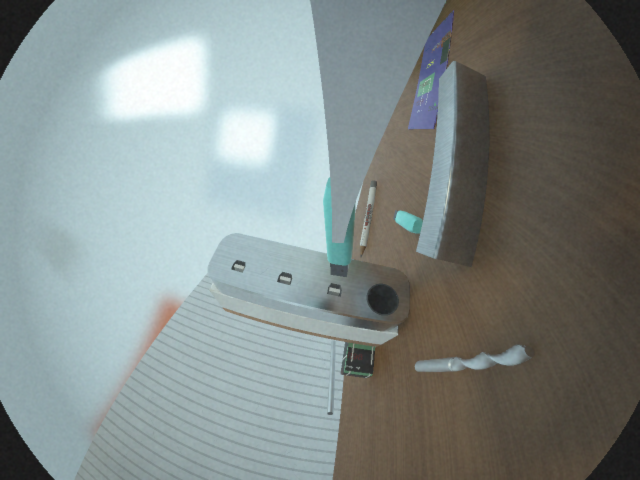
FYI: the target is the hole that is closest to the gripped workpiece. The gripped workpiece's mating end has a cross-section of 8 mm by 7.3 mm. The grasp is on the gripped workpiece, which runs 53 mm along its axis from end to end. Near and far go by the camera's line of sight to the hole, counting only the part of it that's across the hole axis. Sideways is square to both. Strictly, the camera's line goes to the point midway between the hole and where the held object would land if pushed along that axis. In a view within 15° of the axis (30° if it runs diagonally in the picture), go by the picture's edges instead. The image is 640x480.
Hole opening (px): (334, 289)
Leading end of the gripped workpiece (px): (340, 270)
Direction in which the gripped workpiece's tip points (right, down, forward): [0.07, 0.64, 0.77]
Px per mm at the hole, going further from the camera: 1.5
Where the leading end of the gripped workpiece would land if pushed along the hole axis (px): (332, 289)
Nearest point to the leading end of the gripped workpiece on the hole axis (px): (342, 270)
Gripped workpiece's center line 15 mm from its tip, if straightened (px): (346, 253)

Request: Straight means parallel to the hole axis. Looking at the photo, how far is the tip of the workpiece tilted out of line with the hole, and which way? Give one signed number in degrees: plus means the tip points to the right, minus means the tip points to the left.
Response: 10.7°

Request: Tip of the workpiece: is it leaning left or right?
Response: Right.

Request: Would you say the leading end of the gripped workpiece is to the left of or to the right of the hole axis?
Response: Left

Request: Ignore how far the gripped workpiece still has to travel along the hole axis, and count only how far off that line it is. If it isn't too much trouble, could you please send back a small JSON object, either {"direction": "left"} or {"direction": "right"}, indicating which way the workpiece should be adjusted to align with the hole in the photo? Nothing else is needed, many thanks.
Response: {"direction": "right"}

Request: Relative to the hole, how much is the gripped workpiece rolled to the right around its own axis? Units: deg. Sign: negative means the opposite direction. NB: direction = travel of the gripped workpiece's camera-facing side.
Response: -1.9
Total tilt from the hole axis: 10.8 degrees
